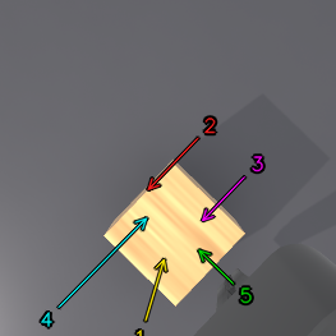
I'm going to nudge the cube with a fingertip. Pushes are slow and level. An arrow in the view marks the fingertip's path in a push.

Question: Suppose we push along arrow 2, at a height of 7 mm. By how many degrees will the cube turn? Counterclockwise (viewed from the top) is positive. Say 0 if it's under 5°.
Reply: 40
